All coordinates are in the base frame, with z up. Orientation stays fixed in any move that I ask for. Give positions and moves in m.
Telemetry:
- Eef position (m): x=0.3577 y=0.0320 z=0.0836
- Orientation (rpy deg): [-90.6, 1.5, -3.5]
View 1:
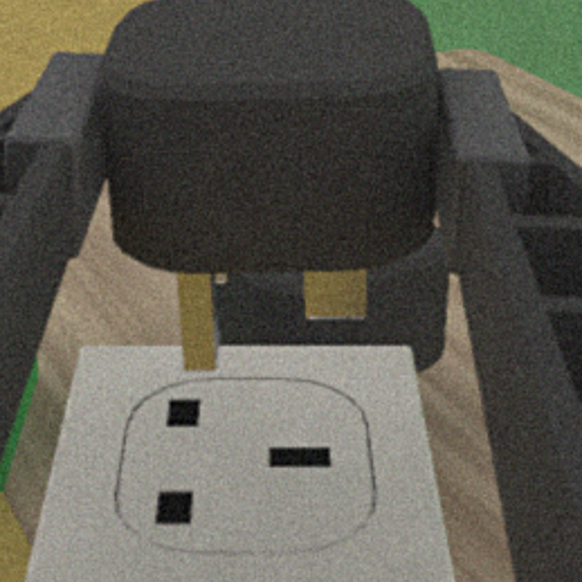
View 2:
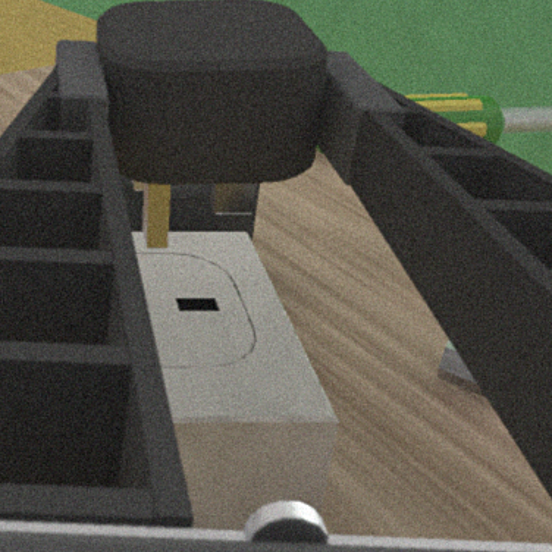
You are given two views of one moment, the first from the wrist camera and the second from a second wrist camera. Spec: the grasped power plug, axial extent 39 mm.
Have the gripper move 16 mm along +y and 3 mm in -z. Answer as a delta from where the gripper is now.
x=0.0000 y=0.0160 z=-0.0030
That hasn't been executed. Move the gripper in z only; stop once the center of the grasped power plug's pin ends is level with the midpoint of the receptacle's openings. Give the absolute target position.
x=0.3577 y=0.0320 z=0.0593
